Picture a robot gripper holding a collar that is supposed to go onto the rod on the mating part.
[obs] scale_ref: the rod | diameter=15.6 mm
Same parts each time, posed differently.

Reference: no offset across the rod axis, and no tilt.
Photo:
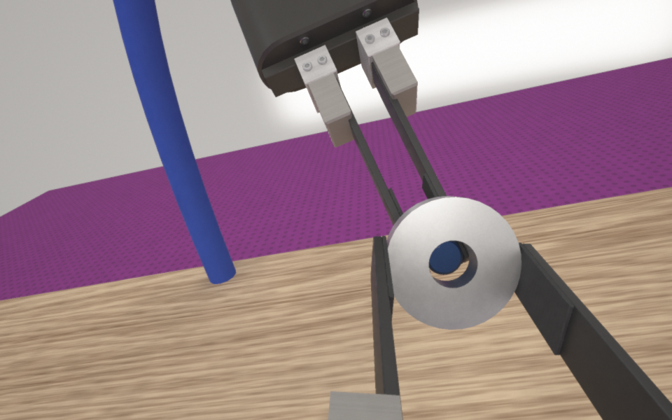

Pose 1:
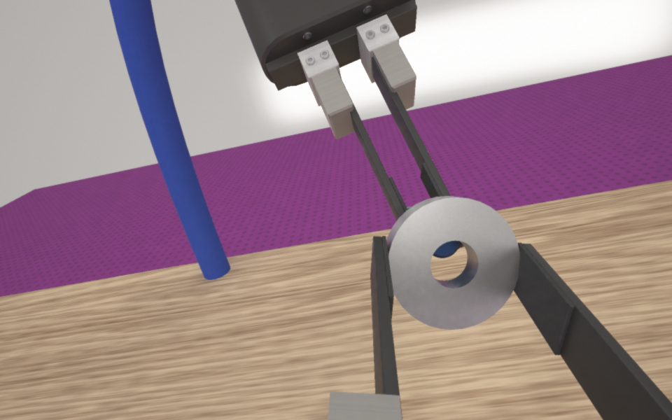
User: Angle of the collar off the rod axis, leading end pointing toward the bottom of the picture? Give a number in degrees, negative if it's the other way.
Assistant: -0.4
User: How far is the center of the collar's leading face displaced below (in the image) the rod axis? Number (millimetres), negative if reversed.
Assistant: +5.0
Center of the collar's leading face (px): (445, 258)

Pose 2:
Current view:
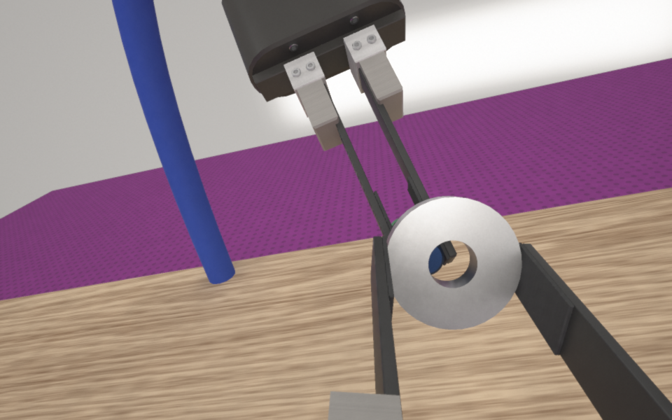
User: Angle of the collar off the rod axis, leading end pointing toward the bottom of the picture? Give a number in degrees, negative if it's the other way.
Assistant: +0.1
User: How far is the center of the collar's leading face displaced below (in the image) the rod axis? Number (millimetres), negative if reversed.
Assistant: -1.5
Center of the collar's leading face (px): (446, 258)

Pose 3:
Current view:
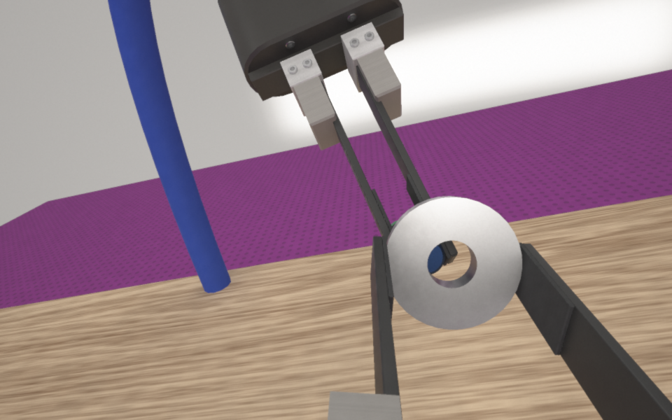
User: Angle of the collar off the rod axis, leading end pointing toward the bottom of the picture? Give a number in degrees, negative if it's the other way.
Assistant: -1.8
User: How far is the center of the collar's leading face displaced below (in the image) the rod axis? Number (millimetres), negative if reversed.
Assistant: +0.1
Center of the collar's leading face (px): (447, 258)

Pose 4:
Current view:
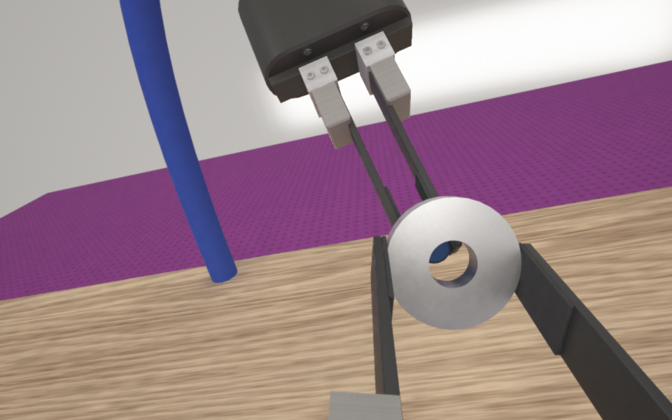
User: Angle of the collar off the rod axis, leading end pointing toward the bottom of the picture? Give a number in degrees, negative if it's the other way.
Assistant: -0.4
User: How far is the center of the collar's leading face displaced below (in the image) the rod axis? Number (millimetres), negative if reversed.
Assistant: +0.9
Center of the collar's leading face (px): (446, 258)

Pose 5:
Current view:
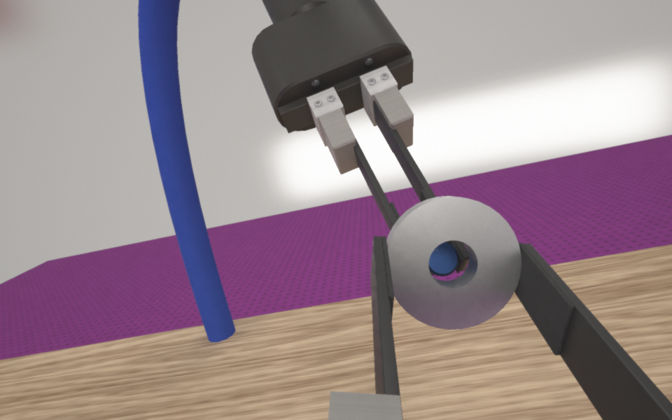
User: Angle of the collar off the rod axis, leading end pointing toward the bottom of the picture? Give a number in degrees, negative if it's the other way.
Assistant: -10.7
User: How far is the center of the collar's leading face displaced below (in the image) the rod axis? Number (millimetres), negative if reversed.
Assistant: -0.4
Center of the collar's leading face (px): (446, 258)
